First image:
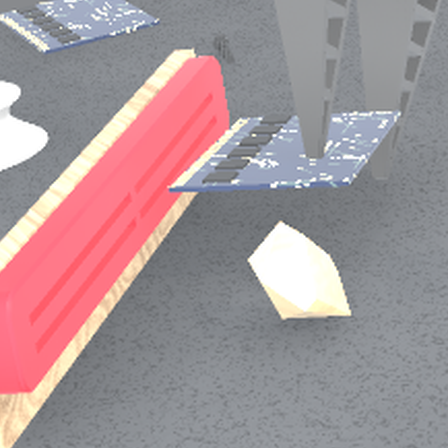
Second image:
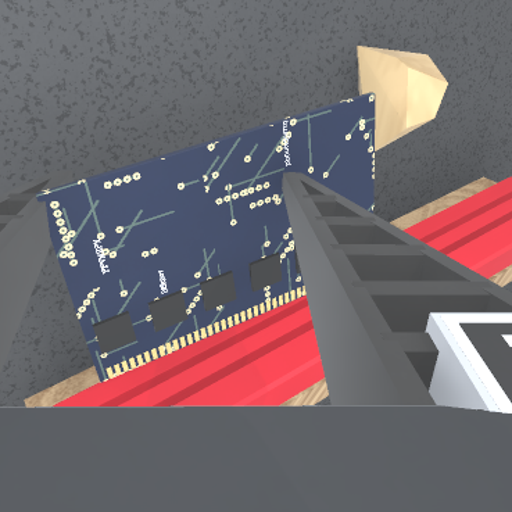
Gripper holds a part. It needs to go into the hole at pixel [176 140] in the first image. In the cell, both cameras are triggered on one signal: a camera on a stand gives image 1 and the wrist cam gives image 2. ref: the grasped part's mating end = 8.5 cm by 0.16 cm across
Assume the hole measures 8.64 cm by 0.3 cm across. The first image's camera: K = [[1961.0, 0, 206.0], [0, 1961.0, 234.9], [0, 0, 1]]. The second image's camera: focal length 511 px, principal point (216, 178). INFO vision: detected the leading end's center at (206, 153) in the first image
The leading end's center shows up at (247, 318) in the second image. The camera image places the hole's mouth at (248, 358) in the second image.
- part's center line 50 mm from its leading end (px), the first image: (358, 146)
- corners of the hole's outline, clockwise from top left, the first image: (210, 92), (212, 100), (137, 194), (135, 185)
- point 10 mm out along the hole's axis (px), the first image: (205, 138)
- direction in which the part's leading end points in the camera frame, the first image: [-0.96, 0.03, 0.29]
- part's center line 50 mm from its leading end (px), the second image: (225, 160)
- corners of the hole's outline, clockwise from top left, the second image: (104, 432), (358, 294), (365, 299), (108, 441)
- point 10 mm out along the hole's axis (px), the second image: (245, 333)
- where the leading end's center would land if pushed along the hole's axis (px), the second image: (250, 345)
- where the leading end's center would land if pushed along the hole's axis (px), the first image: (175, 155)

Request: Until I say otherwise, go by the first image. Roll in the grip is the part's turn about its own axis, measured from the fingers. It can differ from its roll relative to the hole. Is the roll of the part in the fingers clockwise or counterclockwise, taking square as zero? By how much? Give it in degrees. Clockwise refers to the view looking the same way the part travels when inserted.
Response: counterclockwise, 23 degrees

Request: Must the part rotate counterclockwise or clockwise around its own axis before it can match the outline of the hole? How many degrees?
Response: counterclockwise, 6 degrees

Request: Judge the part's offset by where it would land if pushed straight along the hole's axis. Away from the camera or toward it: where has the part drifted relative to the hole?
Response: Toward it

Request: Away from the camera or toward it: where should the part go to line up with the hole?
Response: Away from it

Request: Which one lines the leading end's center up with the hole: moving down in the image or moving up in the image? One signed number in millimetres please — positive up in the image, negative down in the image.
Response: 4.8

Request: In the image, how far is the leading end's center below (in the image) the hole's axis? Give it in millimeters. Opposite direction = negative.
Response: 4.8

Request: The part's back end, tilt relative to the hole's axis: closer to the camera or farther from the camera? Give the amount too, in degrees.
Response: farther, 1 degree

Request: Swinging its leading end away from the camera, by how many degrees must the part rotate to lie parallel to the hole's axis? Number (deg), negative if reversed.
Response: 1

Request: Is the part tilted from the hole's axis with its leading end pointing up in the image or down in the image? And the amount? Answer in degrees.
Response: up, 1 degree

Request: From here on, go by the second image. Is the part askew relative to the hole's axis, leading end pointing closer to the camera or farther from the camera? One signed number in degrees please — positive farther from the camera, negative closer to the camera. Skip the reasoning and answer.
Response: -1
